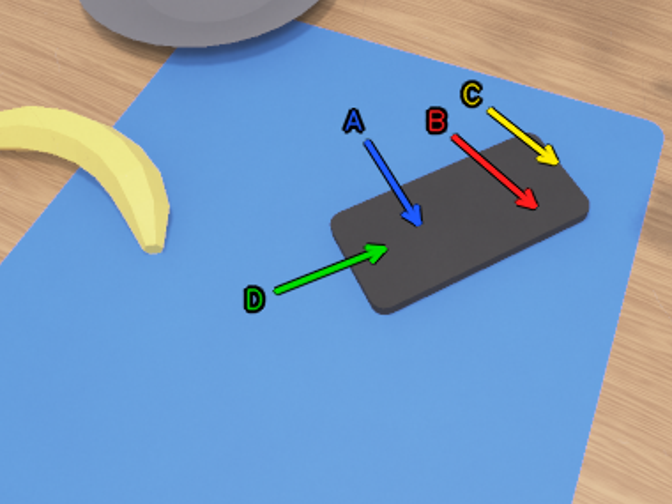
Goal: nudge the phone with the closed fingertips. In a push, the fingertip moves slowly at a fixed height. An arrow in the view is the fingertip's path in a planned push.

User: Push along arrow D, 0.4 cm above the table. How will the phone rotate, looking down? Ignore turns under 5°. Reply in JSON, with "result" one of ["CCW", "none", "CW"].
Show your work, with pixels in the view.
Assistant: The push goes from (276, 291) to (383, 248).
In the view, it goes mostly right.
The center of mass is at (461, 217).
The push's line passes through the center of mass.
Pushing right, through the center of mass, slides it with almost no turn.
Answer: {"result": "none"}
